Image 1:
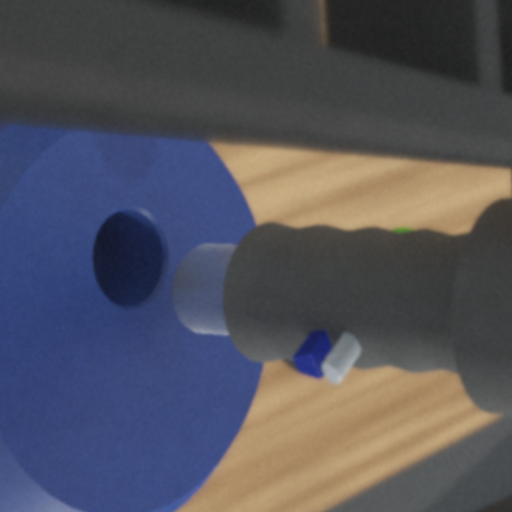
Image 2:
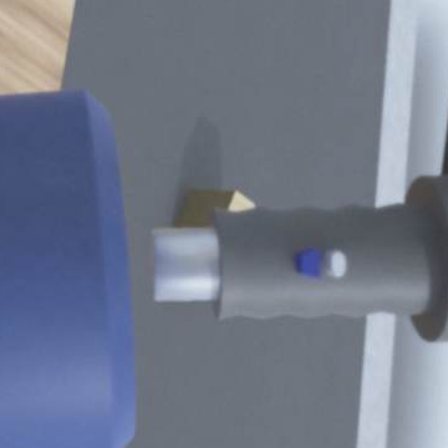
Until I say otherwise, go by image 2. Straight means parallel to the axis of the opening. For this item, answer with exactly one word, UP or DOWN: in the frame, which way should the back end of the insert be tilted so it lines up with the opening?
UP

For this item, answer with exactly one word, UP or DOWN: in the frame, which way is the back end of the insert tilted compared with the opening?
DOWN

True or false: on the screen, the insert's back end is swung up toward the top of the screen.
False

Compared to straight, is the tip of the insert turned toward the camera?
No

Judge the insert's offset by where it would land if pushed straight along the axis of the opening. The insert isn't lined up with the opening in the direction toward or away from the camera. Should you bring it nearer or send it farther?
Nearer

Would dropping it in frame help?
No

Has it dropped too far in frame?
Yes
